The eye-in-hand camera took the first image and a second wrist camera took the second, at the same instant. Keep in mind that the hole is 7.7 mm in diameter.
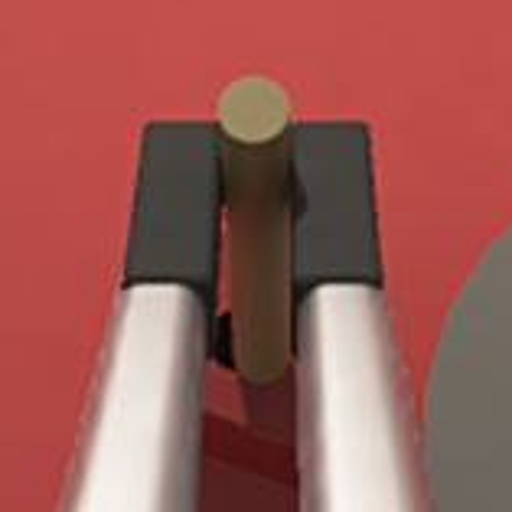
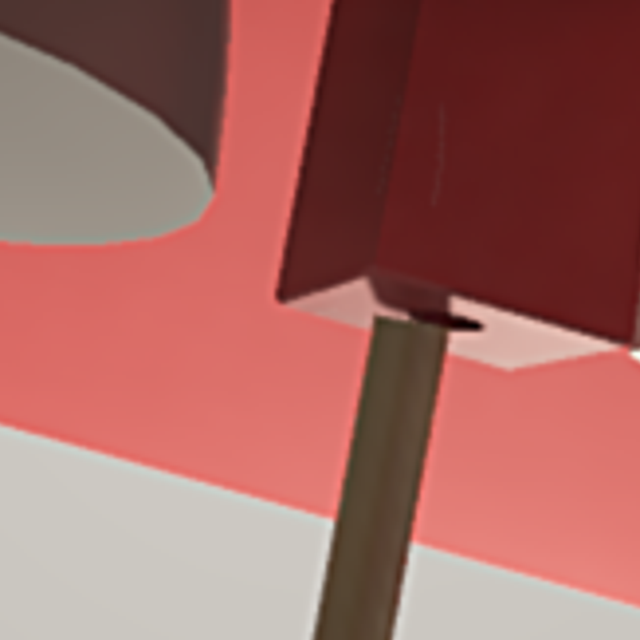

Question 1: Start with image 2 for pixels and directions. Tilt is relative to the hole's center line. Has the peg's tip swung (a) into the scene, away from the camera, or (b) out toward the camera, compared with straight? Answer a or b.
b
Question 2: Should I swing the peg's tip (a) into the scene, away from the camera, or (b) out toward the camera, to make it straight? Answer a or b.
a
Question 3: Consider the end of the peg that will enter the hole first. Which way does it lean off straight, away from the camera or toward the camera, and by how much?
Toward the camera, 11°
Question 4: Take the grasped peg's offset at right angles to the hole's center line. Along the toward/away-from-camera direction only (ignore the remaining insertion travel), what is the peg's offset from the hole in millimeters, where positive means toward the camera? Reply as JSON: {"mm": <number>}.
{"mm": 2.4}
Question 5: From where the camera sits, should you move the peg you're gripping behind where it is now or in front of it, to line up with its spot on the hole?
Behind
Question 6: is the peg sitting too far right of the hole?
no
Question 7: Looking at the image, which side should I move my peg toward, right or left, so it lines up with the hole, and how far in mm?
Right, 3.1 mm
